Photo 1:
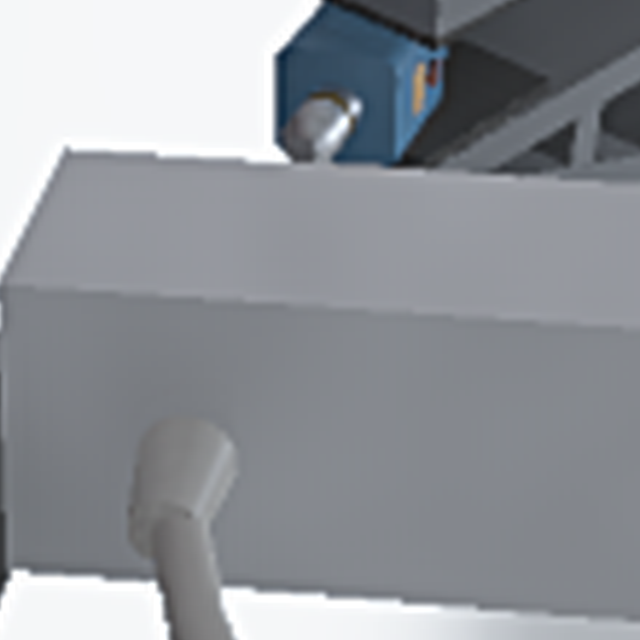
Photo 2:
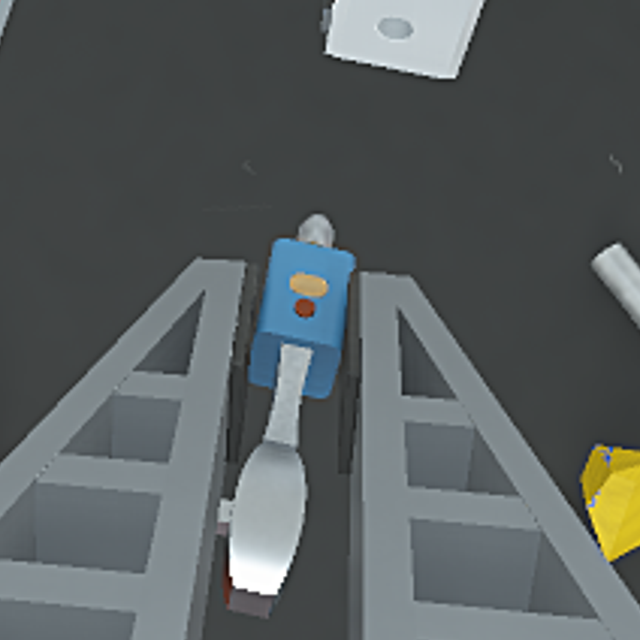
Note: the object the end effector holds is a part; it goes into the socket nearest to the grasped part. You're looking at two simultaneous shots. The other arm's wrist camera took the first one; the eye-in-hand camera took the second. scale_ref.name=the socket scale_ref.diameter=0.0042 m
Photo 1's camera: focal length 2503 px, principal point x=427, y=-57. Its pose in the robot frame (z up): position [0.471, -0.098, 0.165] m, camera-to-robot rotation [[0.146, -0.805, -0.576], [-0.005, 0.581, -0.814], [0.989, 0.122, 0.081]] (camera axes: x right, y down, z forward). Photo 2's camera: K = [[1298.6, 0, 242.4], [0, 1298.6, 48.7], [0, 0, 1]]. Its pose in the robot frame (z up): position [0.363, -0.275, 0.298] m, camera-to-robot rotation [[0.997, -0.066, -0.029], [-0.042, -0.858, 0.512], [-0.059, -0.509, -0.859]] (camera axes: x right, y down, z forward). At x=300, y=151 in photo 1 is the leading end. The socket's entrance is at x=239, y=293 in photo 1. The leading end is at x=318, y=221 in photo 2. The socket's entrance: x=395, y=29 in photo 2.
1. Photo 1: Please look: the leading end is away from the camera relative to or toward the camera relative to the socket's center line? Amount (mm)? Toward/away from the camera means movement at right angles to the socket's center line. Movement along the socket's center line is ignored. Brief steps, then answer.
Photo 1: leading end at x=300, y=151, socket at x=239, y=293
Photo 2: leading end at x=318, y=221, socket at x=395, y=29
Let g be the gap along the axis, d the offset away from photo 1's camera, and s the offset to the right in photo 1
s ≈ 1.0 mm
In photo 1 it looks 9.8 mm out along the axis: 0.52 g - 0.86 d + 0.01 s = 9.8
In photo 2 it looks 21.1 mm out along the axis: 0.79 g + 0.11 d - 0.61 s = 21.1
Solving: g = 26.8 mm, d = 4.8 mm
Answer: 4.8 mm away
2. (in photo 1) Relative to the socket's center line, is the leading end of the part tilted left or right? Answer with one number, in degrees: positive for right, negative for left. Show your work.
Leading end at x=300, y=151
10 mm back along its center line: x=348, y=90
If it were straight, that would be at x=320, y=86
The difference has a component of 28.5 px right
At about 14.65 px/mm, that's 28.5 / 14.65 = 1.9 mm
Its tail end leans asin(1.9 / 10) = 11° that way, so its leading end points left
Answer: -11
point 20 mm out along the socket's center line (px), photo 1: x=290, y=131
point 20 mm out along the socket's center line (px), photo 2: x=372, y=173
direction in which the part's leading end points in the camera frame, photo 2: [0.18, -0.65, 0.74]
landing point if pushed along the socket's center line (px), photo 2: x=354, y=22
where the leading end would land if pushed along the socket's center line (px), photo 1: x=234, y=370
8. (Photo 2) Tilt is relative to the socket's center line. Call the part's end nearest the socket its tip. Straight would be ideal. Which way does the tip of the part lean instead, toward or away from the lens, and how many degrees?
Away from the lens, 12°
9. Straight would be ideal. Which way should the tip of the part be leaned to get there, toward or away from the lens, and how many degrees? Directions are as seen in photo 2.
Toward the lens, 12°
